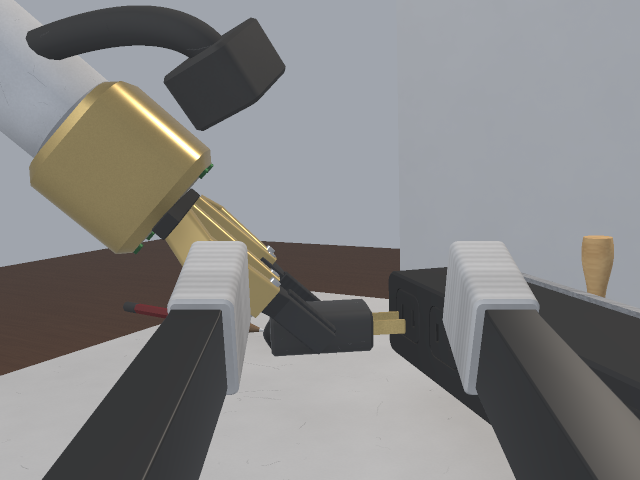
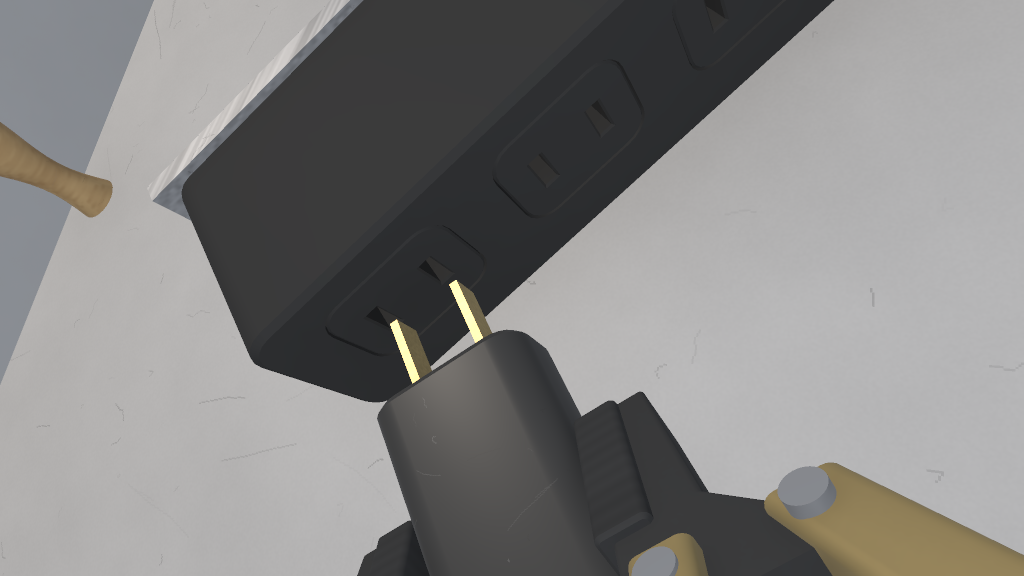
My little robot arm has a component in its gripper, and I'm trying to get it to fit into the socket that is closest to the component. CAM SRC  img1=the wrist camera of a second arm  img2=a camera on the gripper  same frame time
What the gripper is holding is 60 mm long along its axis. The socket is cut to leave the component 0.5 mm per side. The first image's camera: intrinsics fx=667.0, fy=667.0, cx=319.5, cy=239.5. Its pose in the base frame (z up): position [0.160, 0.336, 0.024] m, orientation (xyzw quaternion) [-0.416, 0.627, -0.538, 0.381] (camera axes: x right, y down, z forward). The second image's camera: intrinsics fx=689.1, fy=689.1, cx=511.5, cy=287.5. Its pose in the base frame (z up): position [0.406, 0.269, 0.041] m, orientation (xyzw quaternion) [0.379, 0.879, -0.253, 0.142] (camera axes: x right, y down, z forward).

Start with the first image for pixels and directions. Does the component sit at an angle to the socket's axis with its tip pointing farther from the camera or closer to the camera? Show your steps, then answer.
If it were straight, the component would be seen about 69° from end-on
It's seen about 78° from end-on
Its rear end leans 78 - 69 = 9° farther from the camera, so its tip points closer to the camera
Answer: Closer
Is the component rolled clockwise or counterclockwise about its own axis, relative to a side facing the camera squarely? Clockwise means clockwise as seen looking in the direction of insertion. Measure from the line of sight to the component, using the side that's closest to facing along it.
Clockwise
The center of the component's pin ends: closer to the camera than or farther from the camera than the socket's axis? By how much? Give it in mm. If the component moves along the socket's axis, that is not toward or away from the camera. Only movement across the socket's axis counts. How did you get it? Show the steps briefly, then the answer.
The first image: tip at (402, 321), socket at (407, 315)
The second image: tip at (431, 306), socket at (410, 295)
Let g be the gap along the axis, d the offset away from the first image's camera, and s the offset downward in the first image
s ≈ 2.6 mm
In the first image it looks 2.7 mm out along the axis: 0.93 g + 0.37 d = 2.7
In the second image it looks 2.0 mm across the axis (right is positive): -0.84 d + 0.54 s = 2.0
Solving: g = 3.2 mm, d = -0.7 mm
Answer: Closer, 0.7 mm
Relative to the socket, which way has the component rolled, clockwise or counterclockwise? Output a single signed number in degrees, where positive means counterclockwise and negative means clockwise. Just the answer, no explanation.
-2
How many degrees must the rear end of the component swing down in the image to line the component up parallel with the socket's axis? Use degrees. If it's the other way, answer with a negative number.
2
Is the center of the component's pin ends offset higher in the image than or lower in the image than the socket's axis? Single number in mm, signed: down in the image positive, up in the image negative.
2.6
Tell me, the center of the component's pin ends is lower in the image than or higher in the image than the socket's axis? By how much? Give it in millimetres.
Lower, 2.6 mm
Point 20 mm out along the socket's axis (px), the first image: (366, 319)
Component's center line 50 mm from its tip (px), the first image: (293, 328)
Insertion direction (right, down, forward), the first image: [0.97, -0.06, 0.25]
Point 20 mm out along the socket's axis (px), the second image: (464, 378)
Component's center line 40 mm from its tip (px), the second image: (521, 519)
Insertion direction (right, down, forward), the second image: [-0.52, -0.66, 0.54]
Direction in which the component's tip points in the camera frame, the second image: [-0.39, -0.76, 0.51]
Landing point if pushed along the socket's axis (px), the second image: (423, 294)
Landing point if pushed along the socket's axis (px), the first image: (408, 321)
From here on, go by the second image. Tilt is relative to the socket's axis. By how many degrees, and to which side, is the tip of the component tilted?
9° to the right
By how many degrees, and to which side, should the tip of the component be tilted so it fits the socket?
9° to the left
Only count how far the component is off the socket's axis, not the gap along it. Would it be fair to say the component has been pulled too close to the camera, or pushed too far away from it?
pushed
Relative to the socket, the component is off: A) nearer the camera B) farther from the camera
B
